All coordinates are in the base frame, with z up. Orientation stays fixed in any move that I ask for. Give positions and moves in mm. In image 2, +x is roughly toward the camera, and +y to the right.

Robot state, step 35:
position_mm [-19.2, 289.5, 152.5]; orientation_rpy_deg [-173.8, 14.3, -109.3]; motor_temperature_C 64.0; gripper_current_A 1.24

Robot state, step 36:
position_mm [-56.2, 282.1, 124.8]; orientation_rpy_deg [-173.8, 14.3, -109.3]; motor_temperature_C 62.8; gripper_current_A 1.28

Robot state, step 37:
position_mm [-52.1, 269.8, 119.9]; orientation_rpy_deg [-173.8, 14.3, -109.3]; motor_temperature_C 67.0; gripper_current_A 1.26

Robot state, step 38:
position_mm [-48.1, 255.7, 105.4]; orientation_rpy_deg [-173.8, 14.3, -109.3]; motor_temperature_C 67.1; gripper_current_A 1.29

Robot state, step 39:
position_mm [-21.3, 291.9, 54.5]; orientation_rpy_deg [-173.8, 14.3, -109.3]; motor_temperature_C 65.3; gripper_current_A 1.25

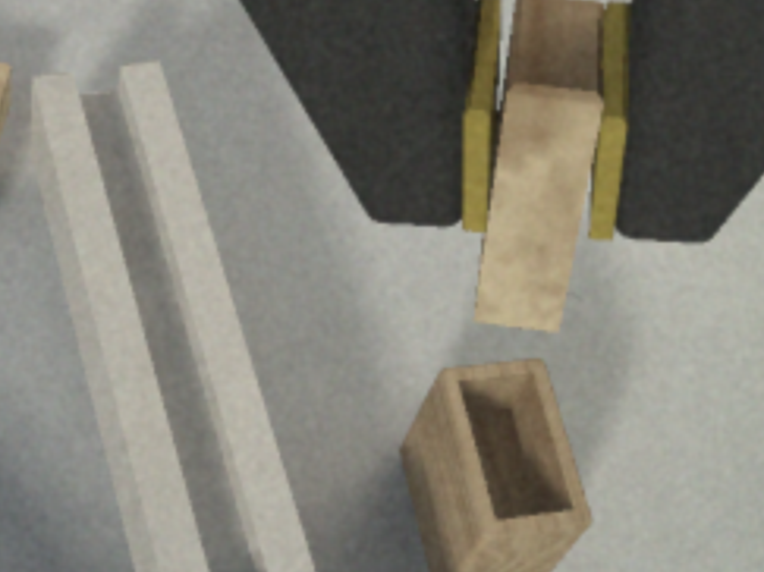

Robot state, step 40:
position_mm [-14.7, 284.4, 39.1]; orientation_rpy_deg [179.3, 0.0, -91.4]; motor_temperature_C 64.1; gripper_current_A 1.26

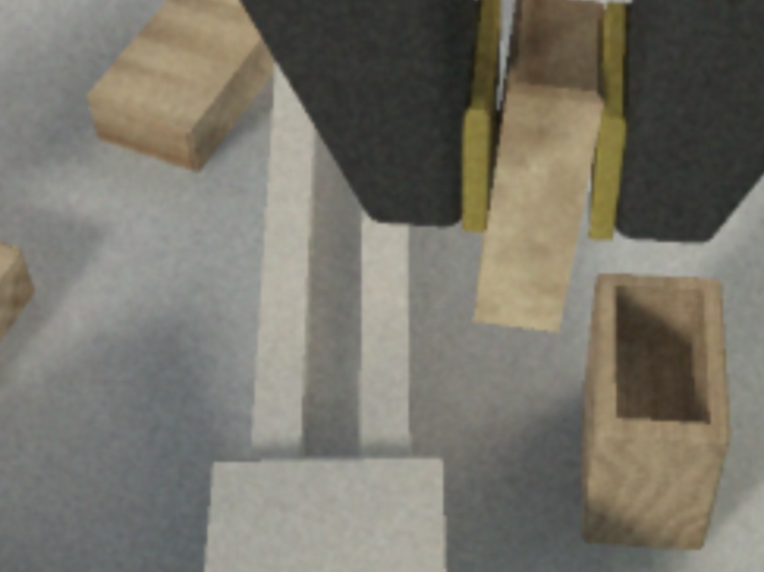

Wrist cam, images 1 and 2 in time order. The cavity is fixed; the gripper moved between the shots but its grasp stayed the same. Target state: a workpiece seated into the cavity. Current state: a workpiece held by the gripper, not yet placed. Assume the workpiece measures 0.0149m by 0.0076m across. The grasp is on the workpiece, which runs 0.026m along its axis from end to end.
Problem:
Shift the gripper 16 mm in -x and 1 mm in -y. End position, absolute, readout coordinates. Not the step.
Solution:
[-30.7, 283.4, 39.1]
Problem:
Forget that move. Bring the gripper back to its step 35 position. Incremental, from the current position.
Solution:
[-4.5, 5.1, 113.4]
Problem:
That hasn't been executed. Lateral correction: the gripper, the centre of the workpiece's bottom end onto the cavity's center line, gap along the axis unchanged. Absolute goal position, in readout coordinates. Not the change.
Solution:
[-13.4, 298.2, 39.1]
